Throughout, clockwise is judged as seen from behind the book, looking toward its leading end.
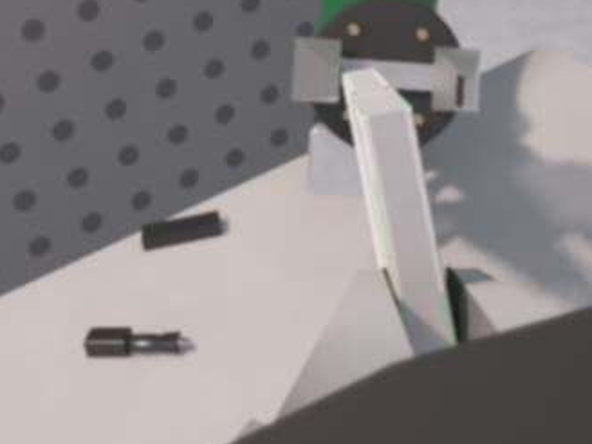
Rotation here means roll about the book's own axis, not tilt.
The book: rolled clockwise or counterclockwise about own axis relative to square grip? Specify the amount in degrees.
9 degrees counterclockwise
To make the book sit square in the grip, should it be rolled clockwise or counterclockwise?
Clockwise
